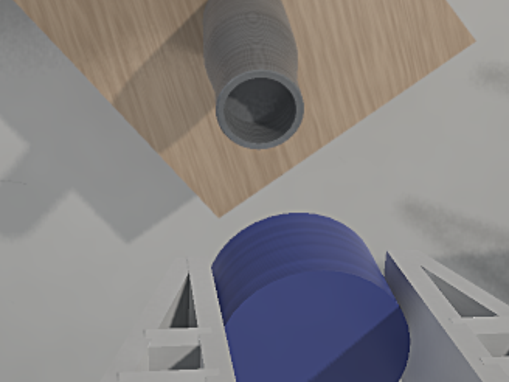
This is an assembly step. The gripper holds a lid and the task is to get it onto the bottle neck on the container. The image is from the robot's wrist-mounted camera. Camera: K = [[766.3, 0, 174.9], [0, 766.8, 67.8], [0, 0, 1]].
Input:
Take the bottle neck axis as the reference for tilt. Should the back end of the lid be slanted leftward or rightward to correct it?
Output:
It should be slanted leftward.
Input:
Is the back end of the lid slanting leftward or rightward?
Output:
It slants rightward.
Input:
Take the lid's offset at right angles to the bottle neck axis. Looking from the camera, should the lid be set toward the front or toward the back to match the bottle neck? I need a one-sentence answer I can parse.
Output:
It should be set toward the back.
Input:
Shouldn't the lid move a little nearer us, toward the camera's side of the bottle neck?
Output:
No
